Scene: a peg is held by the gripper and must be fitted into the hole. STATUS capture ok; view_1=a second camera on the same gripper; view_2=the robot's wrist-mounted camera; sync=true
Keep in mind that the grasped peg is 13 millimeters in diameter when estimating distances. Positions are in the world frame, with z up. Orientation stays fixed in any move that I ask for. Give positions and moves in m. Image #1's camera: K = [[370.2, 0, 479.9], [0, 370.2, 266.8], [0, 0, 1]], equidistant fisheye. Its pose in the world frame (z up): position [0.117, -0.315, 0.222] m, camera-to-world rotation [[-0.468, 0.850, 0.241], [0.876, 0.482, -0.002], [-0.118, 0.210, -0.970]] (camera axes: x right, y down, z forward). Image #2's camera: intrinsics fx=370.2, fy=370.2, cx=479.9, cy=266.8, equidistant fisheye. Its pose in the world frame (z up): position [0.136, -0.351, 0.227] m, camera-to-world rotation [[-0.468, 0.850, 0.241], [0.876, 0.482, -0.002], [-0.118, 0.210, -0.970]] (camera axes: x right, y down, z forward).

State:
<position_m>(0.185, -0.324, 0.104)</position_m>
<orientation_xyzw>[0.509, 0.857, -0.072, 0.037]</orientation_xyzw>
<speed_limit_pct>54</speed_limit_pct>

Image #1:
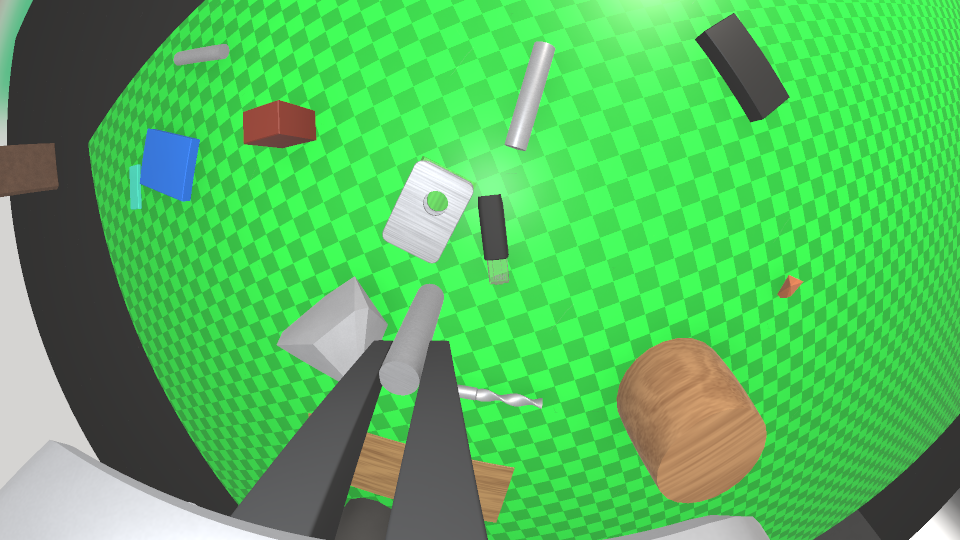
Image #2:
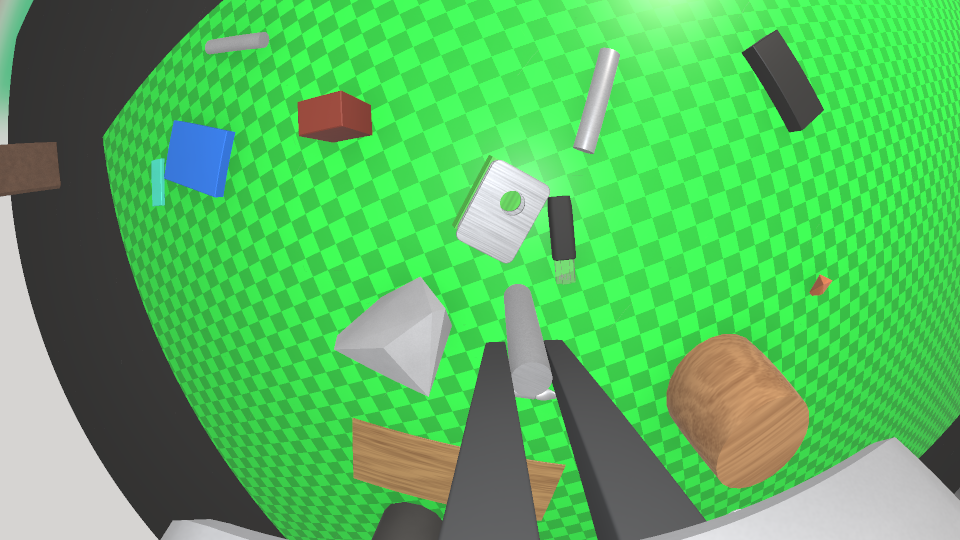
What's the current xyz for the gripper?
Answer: (0.185, -0.324, 0.104)

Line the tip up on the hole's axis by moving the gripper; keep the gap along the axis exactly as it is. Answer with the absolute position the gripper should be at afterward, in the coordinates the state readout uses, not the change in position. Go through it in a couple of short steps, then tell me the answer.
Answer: Now at (0.185, -0.324, 0.104)
Move by (-0.035, -0.018, 0.003)
x: 0.185 - 0.035 = 0.150
y: -0.324 - 0.018 = -0.342
z: 0.104 + 0.003 = 0.107
So: (0.150, -0.342, 0.107)
